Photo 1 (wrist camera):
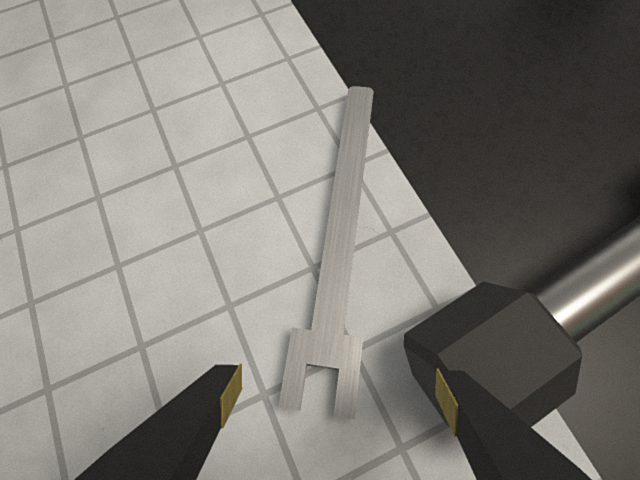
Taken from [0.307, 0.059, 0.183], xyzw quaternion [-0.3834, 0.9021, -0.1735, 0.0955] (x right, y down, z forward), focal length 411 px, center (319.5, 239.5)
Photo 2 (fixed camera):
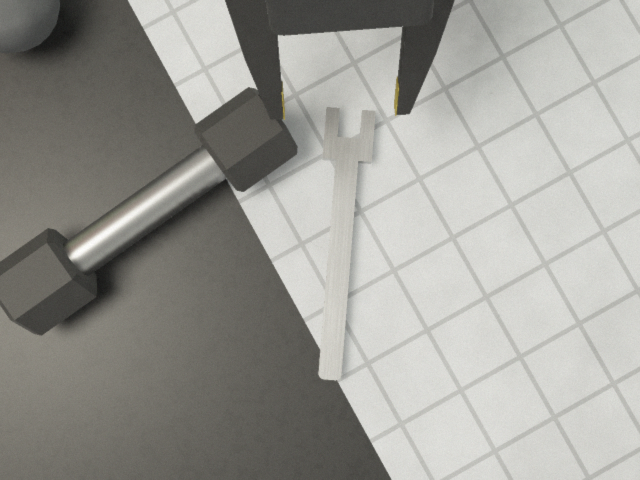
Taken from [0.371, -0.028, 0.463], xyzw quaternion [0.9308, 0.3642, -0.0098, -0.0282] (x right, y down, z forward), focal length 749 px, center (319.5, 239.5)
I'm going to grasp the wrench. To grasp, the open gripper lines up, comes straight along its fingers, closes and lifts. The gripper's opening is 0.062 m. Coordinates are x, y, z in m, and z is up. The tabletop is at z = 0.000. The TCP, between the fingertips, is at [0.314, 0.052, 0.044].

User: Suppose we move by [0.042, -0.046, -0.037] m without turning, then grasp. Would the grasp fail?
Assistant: No

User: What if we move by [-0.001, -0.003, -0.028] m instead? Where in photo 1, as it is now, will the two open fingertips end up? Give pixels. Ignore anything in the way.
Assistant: [265, 376] and [426, 381]

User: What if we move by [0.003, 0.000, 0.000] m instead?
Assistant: [235, 368] and [427, 373]
